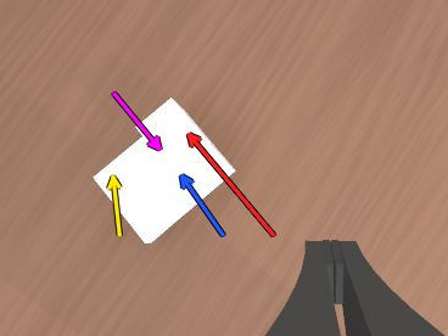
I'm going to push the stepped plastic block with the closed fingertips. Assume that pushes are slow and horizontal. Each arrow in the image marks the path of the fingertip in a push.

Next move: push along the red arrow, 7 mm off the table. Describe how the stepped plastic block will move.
It slides, and turns counterclockwise by about 45° (seen from above).
